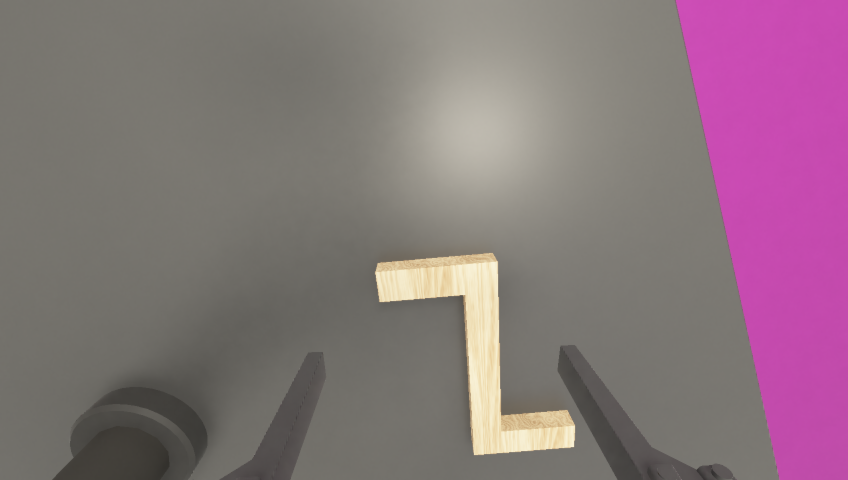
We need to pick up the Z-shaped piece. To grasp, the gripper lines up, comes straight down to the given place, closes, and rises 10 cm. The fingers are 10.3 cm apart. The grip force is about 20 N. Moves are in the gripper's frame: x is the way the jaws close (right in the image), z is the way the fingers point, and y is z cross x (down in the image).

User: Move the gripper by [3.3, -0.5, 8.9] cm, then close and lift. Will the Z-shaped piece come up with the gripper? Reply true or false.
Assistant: false
